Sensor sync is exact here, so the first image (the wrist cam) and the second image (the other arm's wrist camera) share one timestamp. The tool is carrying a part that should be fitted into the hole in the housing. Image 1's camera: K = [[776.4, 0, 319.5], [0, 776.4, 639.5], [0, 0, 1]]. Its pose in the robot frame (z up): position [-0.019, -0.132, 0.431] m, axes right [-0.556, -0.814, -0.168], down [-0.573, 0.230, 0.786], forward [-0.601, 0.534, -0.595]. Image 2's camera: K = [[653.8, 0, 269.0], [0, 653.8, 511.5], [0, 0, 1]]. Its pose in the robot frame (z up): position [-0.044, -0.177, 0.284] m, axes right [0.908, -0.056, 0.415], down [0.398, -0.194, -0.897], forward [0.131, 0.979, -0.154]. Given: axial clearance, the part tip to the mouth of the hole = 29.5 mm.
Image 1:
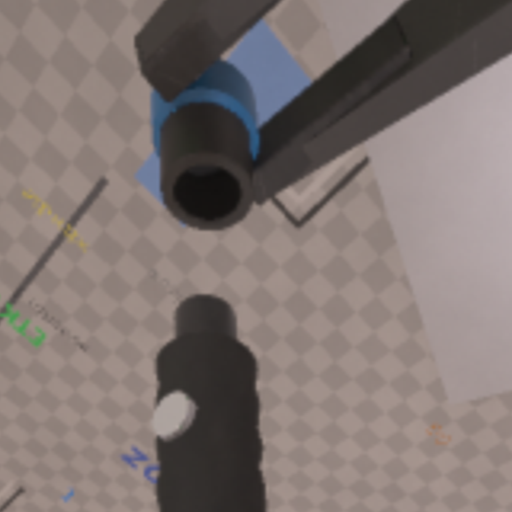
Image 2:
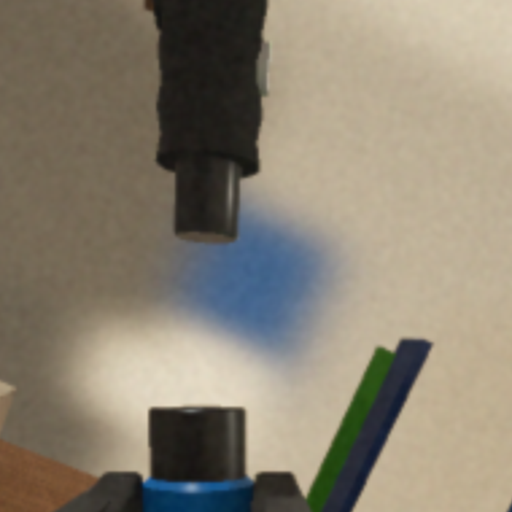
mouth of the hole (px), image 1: (208, 195)
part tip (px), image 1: (205, 316)
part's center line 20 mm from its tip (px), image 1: (208, 408)
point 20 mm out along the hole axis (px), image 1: (212, 279)
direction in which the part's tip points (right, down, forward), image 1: [-0.08, -0.93, 0.35]
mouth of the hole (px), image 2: (197, 407)
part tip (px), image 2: (206, 238)
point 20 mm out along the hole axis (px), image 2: (194, 294)
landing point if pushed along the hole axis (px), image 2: (209, 407)
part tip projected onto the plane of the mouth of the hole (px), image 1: (199, 188)
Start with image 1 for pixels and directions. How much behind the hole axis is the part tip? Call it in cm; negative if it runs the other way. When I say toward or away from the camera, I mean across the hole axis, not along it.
-0.15
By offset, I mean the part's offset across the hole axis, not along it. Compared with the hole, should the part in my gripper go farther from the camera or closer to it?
It should go farther from the camera.
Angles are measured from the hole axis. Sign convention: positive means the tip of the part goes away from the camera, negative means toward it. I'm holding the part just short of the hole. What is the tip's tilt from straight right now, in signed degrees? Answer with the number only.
4
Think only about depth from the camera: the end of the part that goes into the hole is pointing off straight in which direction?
Away from the camera
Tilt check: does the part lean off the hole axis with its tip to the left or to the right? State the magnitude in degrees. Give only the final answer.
0 degrees
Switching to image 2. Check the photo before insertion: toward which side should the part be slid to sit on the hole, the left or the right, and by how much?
The left, 2.2 mm
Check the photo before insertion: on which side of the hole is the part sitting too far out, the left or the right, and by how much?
The right, 2.2 mm
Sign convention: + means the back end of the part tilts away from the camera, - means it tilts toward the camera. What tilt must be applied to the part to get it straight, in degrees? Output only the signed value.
+2
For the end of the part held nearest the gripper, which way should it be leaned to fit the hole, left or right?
left
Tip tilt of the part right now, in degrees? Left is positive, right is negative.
+3°
